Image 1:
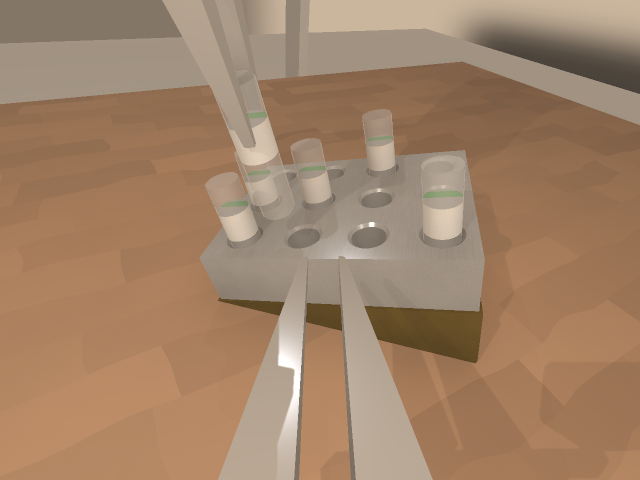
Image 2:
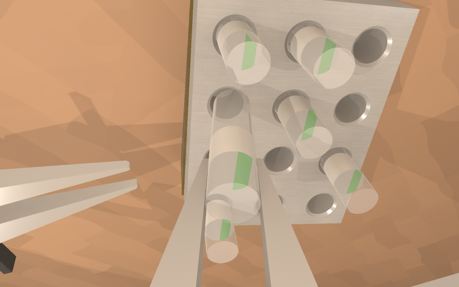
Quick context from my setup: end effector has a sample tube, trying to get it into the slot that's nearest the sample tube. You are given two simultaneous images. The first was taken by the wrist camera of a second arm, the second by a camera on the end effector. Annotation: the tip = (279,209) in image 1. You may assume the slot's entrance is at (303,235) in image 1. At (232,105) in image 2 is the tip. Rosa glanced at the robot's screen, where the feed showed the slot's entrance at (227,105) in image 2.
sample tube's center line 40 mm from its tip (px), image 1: (258,151)
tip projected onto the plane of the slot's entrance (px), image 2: (227,90)
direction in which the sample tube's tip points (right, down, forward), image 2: [0.00, -0.55, 0.83]
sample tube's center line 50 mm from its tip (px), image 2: (232,159)
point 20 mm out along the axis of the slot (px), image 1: (295,209)
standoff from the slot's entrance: 20.9 mm
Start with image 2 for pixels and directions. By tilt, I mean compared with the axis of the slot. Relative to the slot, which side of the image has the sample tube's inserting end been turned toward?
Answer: Right
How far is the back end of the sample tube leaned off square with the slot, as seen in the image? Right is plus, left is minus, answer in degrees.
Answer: -8°
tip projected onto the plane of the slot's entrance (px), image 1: (287,237)
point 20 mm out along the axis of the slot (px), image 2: (231,120)
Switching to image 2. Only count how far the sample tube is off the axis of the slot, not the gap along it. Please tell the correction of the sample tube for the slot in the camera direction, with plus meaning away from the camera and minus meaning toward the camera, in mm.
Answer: +9.7 mm
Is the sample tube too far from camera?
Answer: No
